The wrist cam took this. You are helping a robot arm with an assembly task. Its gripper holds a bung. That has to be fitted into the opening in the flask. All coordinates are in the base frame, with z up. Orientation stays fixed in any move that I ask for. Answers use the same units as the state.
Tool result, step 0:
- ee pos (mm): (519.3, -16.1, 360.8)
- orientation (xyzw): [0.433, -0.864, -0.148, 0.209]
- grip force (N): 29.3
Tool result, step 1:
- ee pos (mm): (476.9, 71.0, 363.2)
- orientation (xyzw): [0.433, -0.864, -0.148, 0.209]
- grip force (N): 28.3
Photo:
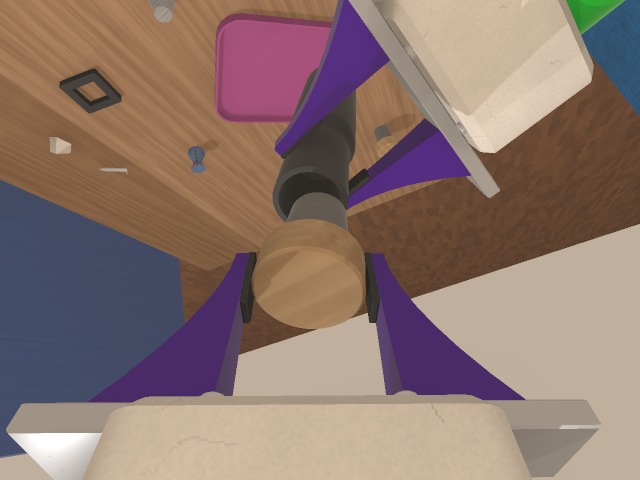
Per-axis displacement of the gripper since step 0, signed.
(-42.4, 87.1, 2.4)
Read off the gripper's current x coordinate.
476.9 mm
